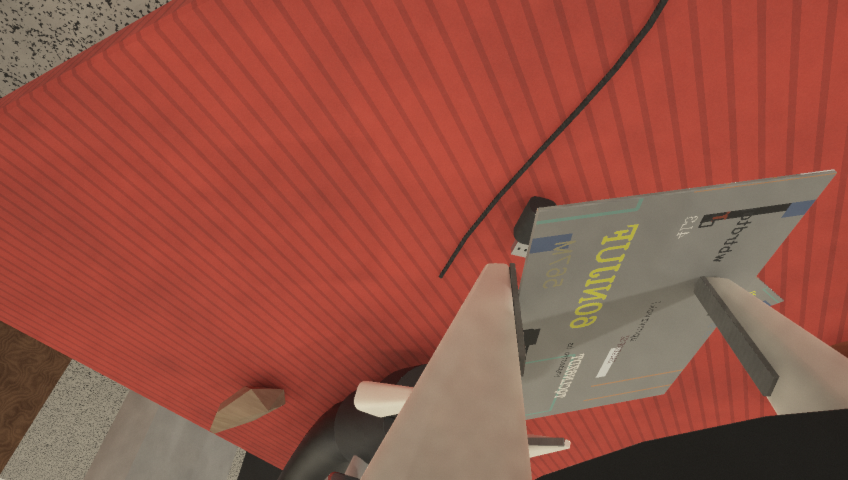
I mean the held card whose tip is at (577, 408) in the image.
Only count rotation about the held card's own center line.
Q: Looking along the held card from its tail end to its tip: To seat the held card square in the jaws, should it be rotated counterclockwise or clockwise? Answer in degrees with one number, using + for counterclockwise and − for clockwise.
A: -16.0

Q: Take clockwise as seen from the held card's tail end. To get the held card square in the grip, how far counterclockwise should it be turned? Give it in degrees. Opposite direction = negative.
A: -16.0
